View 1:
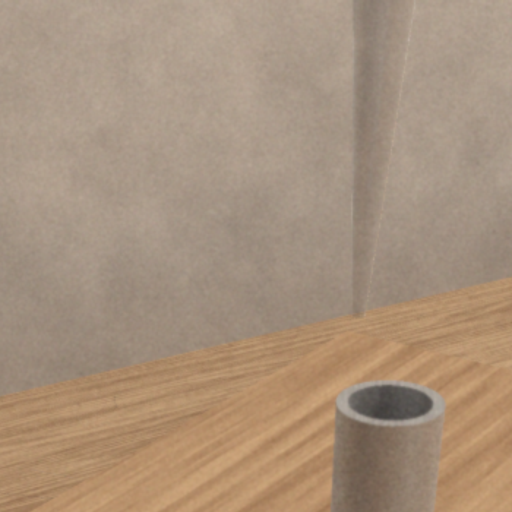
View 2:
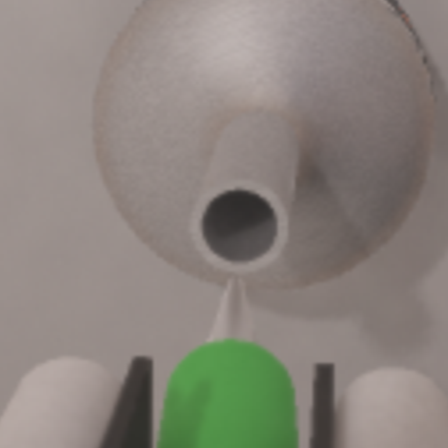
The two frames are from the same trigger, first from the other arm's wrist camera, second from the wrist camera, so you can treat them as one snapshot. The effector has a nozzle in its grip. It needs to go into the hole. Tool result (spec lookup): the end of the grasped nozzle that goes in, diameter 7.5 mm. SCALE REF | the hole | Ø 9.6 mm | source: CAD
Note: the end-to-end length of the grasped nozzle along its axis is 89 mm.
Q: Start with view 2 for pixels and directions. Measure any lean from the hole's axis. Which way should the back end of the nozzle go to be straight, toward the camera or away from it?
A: Away from the camera, by 3°.
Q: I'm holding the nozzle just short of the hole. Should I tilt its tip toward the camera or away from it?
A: Toward the camera.
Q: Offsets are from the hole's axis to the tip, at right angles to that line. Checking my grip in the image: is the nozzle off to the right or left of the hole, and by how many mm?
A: Right, 1.1 mm
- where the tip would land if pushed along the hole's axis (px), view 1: [353, 396]
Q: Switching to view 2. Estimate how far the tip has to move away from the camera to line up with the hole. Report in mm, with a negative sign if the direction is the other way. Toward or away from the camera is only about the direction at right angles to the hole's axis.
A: -4.2
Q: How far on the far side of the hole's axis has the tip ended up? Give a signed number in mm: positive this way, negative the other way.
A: +4.2
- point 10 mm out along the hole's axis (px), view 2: [234, 247]
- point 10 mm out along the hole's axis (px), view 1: [396, 318]
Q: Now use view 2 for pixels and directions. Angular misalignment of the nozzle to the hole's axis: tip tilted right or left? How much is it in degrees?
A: left, 3°
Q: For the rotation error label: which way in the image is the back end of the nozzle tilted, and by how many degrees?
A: Right, 3°
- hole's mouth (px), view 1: [390, 402]
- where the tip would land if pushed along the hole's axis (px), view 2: [240, 259]
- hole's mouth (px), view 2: [239, 226]
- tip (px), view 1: [358, 315]
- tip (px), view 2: [235, 281]
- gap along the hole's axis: 9.8 mm
